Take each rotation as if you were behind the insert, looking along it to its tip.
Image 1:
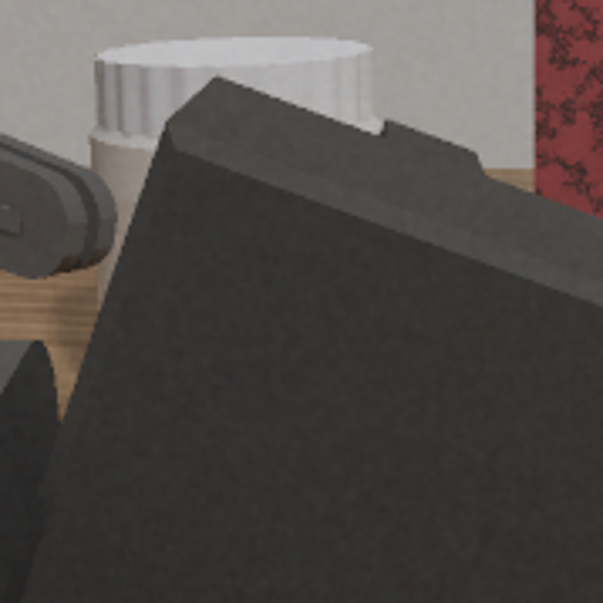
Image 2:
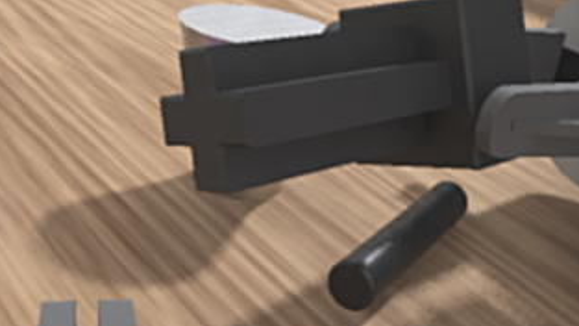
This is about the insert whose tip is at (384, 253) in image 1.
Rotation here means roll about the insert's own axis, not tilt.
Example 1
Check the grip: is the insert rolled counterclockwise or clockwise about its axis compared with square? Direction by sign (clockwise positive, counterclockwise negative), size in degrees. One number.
21
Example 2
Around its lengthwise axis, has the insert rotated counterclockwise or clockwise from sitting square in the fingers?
Clockwise
